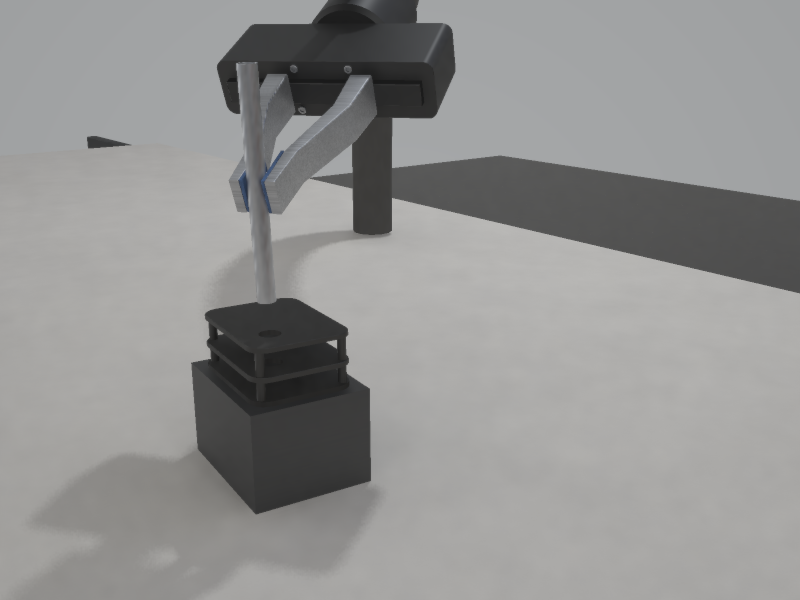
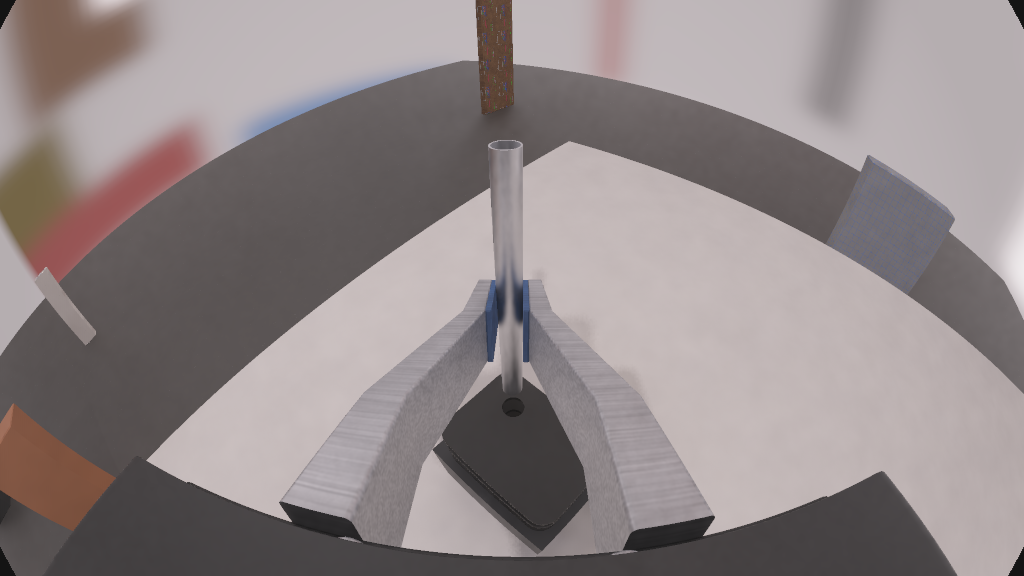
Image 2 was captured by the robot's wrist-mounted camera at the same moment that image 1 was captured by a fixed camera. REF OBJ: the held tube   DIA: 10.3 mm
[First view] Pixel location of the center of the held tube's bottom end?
[266, 300]

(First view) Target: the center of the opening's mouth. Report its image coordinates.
[269, 333]

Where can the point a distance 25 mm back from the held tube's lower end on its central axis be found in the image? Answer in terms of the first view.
[263, 256]

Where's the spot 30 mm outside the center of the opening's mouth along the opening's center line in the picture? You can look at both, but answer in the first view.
[267, 280]

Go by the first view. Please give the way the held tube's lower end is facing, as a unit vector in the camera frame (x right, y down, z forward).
[0.02, 0.93, 0.36]

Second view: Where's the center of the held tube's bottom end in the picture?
[512, 387]

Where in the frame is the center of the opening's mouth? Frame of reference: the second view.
[513, 407]

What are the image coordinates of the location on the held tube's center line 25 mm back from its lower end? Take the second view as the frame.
[511, 357]

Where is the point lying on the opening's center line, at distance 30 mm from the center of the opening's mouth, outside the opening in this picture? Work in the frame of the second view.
[512, 380]

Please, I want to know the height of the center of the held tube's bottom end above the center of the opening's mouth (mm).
19 mm

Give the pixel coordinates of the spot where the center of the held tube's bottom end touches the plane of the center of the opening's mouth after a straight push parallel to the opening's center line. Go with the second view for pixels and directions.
[513, 403]

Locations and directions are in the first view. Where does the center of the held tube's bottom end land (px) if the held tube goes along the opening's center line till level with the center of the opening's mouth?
[268, 335]

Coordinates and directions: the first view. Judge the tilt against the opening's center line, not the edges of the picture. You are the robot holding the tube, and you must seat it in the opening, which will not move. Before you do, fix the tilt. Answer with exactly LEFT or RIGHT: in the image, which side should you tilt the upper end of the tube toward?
RIGHT

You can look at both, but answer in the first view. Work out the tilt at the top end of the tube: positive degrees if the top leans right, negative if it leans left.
-2°

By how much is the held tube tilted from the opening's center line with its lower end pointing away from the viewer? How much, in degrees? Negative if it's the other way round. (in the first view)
4

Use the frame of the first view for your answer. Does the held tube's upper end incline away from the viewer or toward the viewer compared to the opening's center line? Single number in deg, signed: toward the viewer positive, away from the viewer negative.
4
